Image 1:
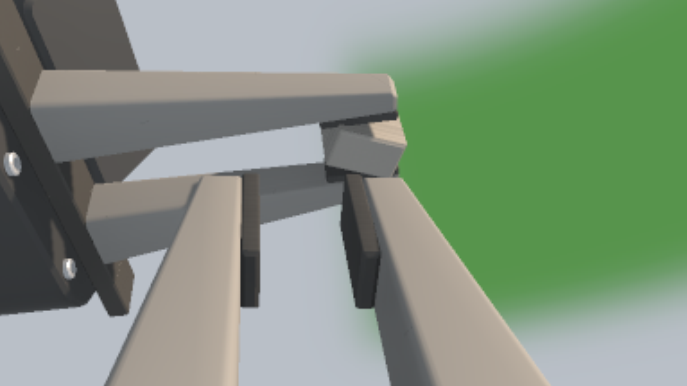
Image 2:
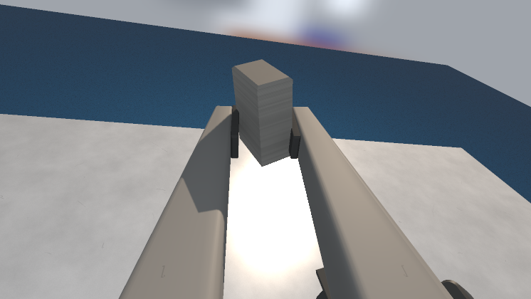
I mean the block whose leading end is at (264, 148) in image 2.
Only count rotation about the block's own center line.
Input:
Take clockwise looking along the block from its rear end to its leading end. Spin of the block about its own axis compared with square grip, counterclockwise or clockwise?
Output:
counterclockwise
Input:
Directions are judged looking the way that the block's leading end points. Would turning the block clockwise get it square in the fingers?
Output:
yes
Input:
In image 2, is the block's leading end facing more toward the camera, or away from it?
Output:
away
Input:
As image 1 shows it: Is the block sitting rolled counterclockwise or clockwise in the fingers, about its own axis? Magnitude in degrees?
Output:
24.3° clockwise
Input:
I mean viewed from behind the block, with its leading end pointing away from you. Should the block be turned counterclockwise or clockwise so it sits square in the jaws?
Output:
clockwise
